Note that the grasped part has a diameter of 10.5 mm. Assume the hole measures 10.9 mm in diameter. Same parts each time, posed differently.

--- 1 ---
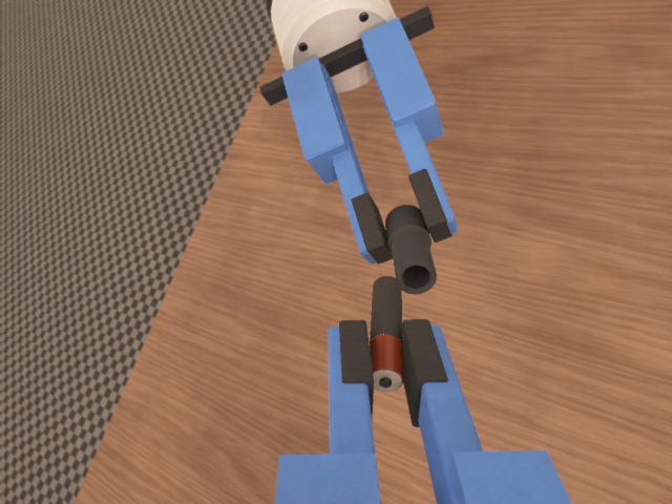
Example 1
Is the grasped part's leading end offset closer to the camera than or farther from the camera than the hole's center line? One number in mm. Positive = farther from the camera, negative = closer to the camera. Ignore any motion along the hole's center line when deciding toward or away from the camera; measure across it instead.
-5.8
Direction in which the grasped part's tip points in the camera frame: [0.10, -0.57, 0.81]

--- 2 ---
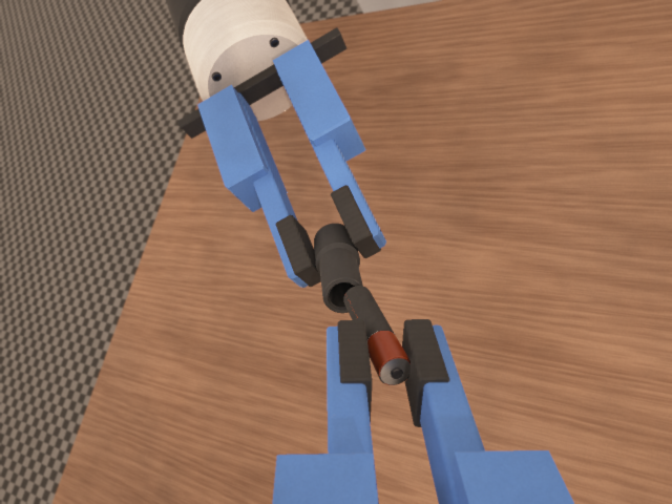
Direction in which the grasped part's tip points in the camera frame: [-0.22, -0.41, 0.89]

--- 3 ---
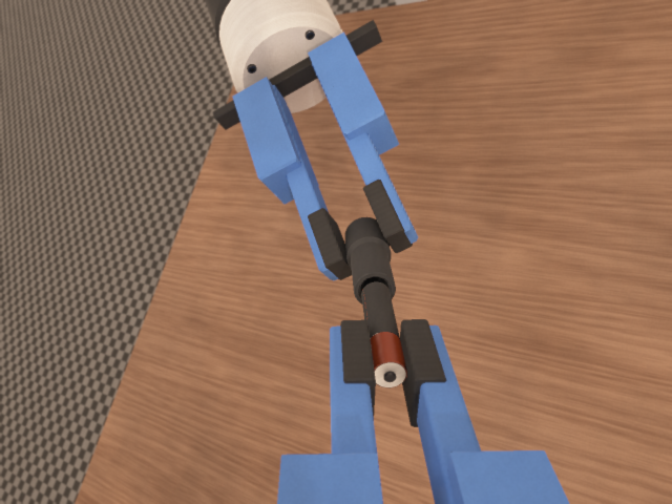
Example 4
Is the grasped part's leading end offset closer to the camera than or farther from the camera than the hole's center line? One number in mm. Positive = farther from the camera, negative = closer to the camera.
-0.2
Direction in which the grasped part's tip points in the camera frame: [-0.02, -0.47, 0.88]

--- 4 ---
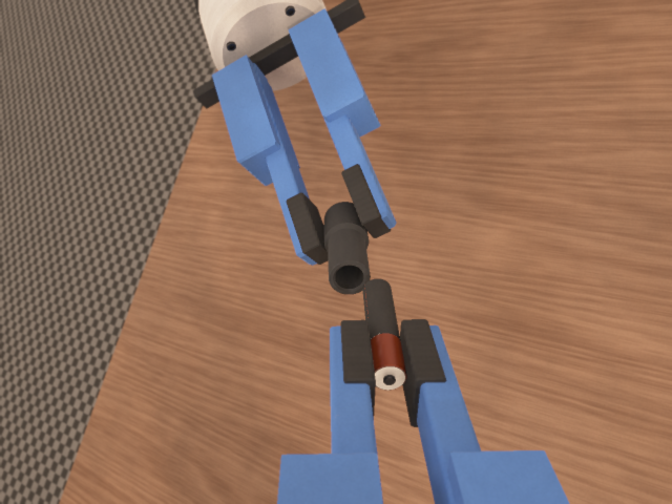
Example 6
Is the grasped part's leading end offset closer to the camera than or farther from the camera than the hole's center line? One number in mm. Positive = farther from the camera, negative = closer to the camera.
+2.4
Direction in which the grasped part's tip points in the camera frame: [-0.01, -0.52, 0.85]
